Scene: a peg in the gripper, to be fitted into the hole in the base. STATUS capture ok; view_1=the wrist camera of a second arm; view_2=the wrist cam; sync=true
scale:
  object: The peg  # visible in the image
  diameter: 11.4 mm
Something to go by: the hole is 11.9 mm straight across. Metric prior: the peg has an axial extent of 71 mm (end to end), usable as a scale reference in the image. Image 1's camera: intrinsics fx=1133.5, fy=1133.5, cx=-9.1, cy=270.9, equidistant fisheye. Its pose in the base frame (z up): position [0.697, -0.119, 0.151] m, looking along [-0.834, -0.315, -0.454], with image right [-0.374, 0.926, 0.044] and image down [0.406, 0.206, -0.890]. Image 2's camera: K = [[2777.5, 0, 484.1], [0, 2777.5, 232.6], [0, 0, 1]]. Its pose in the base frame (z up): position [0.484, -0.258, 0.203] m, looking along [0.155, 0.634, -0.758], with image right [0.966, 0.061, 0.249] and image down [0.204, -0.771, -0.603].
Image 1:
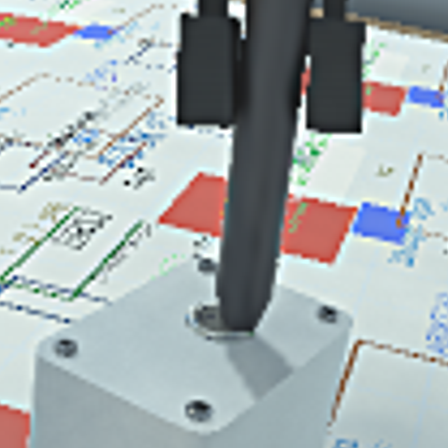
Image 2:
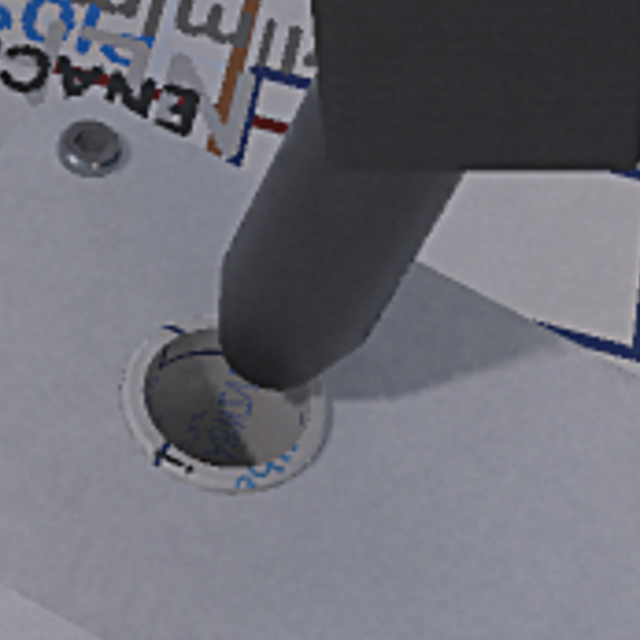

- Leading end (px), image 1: [239, 320]
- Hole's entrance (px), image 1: [222, 319]
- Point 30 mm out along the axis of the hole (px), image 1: [243, 178]
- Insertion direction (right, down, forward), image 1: [-0.04, 0.89, 0.45]
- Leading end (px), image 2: [269, 346]
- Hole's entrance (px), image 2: [227, 396]
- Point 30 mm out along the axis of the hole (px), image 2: [314, 126]
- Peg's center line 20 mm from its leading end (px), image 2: [360, 179]
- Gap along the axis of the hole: 1.7 mm
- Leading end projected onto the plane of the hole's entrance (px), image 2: [265, 360]
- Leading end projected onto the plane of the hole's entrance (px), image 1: [238, 328]
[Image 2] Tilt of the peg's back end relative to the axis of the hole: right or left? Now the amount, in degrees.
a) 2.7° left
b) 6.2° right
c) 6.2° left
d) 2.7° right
b
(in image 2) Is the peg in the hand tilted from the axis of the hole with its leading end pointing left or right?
Left
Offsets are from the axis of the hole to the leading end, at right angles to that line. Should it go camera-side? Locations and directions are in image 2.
Yes.
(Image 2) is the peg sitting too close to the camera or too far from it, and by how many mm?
too far from the camera, 4.1 mm
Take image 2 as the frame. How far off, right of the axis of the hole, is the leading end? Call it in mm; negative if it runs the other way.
1.7
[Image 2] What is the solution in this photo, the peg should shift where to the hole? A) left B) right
A
